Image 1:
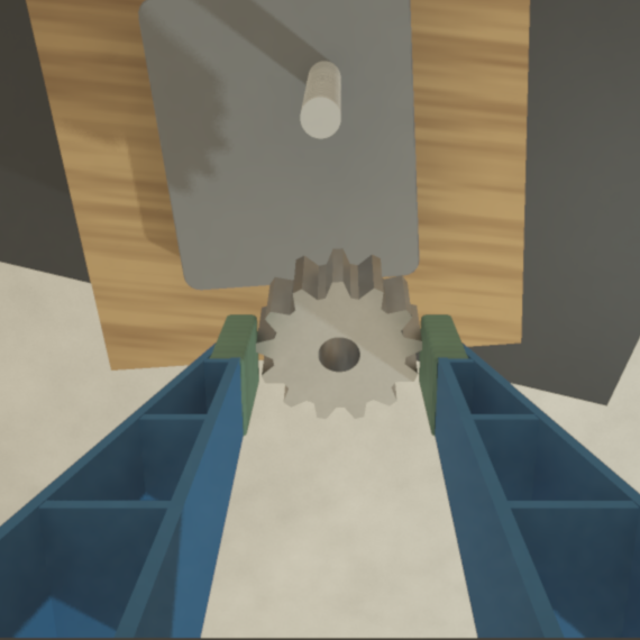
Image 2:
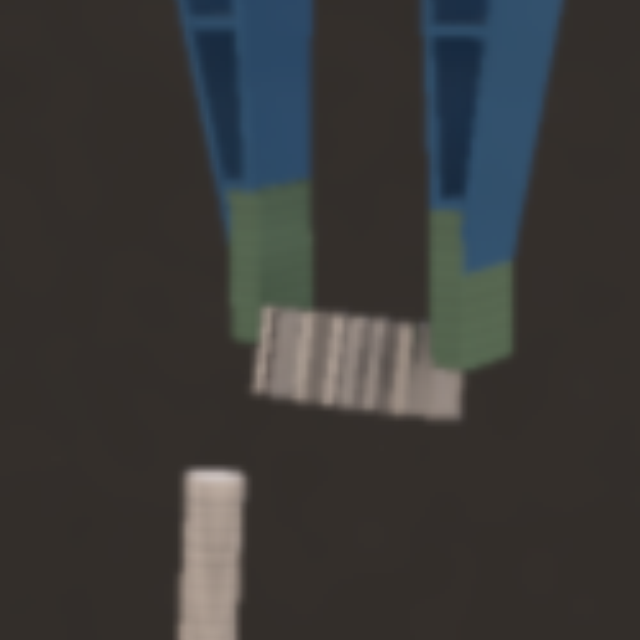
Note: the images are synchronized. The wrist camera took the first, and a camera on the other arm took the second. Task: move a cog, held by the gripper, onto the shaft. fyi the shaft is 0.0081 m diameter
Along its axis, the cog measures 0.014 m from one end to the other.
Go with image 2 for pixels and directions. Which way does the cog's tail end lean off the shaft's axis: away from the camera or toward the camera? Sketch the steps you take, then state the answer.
If it were straight, the cog would be seen about 82° from end-on
It's seen about 87° from end-on
Its tail end leans 87 - 82 = 5° away from the camera, so its leading end points toward the camera
Answer: away
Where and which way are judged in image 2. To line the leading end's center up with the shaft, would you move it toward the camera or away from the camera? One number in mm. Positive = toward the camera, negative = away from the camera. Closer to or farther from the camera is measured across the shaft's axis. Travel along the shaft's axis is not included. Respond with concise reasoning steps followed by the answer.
Leading end at (356, 403), shaft at (215, 476)
Gap along the axis ≈ 6.6 mm
Pushed straight on, it lands at (354, 444)
Its miss has a component of 39.1 px away from the camera
Scale that way ≈ 1.11 px/mm
Offset = 39.1 / 1.11 = 35.2 mm
Answer: 35.2
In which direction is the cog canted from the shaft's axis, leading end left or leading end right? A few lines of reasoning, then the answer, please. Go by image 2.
Leading end at (356, 403)
10 mm back along its center line: (364, 342)
If it were straight, that would be at (359, 343)
The difference has a component of 4.5 px right
At about 6.13 px/mm, that's 4.5 / 6.13 = 0.7 mm
Its tail end leans asin(0.7 / 10) = 4° that way, so its leading end points left
Answer: left
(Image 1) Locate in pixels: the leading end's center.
(339, 318)
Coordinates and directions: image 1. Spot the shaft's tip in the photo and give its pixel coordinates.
(320, 118)
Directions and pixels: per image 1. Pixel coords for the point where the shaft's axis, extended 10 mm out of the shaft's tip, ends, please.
(319, 129)
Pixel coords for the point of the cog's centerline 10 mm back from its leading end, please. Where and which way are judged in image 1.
(339, 344)
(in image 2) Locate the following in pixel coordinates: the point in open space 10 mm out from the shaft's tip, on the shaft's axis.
(219, 408)
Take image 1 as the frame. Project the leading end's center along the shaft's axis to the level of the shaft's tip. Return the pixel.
(339, 305)
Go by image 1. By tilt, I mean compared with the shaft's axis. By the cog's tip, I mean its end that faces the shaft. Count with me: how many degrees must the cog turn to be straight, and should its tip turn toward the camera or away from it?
7 degrees, away from the camera.
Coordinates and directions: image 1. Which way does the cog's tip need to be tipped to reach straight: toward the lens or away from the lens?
Away from the lens, by 7°.
